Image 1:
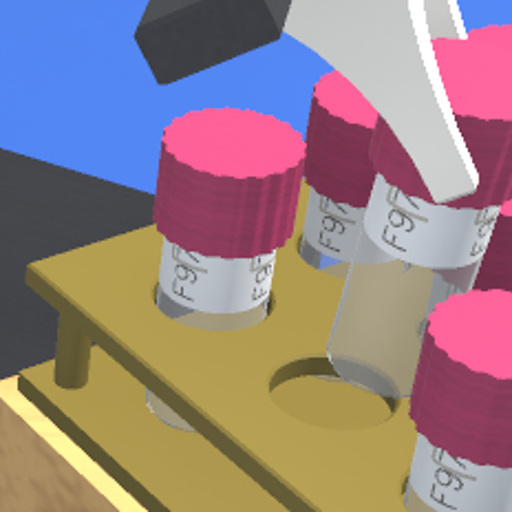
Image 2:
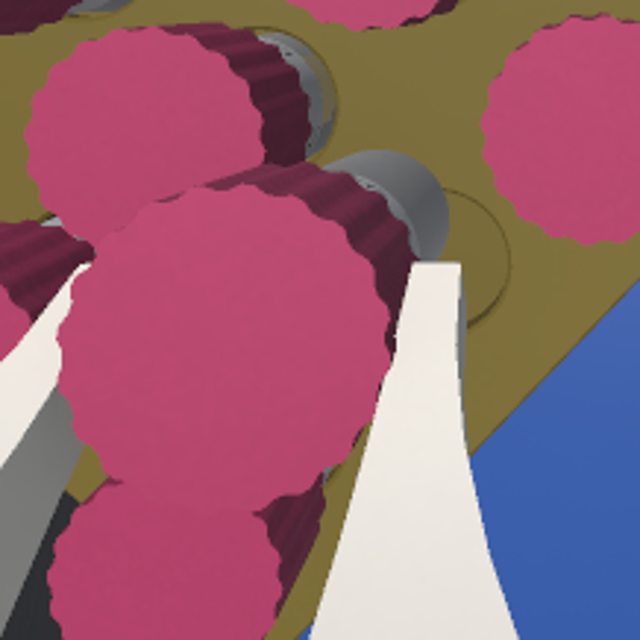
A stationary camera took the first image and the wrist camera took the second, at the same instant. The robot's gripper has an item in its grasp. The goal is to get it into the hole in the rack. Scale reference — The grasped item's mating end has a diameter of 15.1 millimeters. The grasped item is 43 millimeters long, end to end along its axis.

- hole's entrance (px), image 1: (333, 390)
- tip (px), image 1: (382, 365)
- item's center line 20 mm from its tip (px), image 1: (422, 239)
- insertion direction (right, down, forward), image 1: [0.00, 0.79, 0.62]
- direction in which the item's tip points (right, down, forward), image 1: [-0.07, 0.75, 0.66]
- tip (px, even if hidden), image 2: (379, 219)
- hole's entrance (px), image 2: (432, 265)
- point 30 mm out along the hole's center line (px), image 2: (362, 389)
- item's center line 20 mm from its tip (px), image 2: (330, 260)
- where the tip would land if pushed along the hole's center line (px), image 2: (383, 215)
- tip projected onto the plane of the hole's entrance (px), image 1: (380, 375)
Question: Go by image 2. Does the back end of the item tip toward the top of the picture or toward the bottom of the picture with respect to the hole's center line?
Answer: up
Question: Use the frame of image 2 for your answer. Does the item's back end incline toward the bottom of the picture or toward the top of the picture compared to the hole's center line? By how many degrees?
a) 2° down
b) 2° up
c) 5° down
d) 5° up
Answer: d
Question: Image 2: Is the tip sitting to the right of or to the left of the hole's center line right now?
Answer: left
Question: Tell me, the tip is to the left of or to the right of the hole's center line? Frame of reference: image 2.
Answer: left
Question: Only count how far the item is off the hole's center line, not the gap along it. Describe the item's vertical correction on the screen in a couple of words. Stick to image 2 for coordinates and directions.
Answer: Move it down
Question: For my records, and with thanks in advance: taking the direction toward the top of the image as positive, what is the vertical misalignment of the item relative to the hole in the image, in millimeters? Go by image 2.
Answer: +5.6 mm
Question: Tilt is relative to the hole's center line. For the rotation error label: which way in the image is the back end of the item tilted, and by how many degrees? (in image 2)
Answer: Right, 2°
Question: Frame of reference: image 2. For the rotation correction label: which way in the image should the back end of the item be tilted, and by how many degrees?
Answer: Left, 2°
